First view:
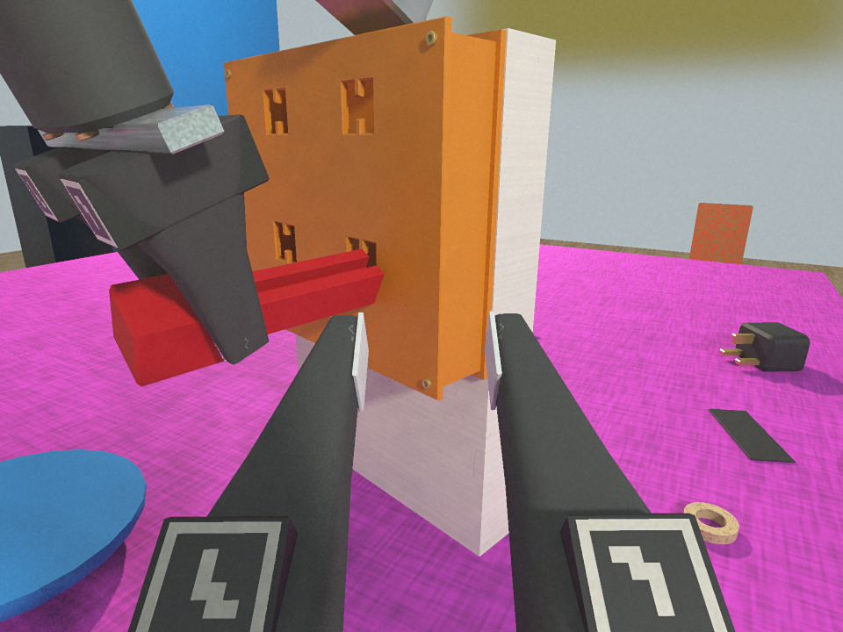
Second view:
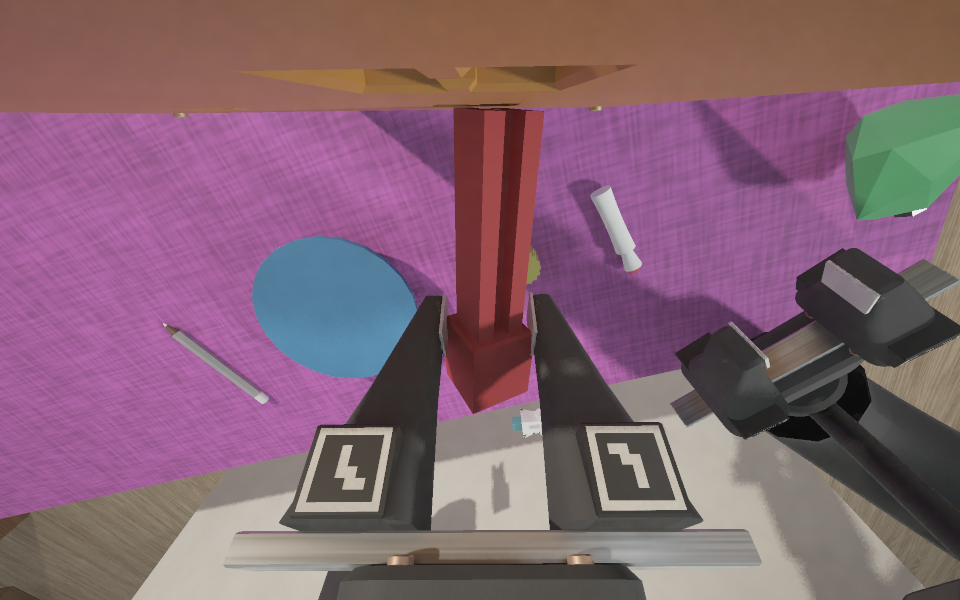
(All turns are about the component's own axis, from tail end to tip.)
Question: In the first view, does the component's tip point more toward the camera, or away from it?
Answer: Away
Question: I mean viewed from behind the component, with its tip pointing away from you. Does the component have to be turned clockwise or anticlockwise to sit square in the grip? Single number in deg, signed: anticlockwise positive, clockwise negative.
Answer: 29
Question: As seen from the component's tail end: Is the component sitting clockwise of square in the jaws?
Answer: Yes
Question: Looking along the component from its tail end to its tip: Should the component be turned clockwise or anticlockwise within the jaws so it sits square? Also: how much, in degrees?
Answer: 29° anticlockwise
